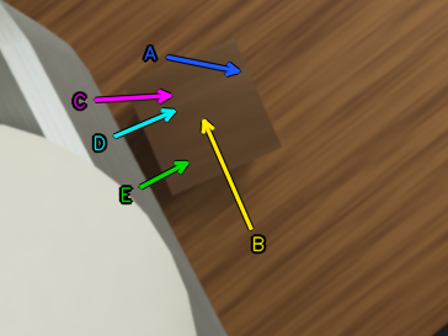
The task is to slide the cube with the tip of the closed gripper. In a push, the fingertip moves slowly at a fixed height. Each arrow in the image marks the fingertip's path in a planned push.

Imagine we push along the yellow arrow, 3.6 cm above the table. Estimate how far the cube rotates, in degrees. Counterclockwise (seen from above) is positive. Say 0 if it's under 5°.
0
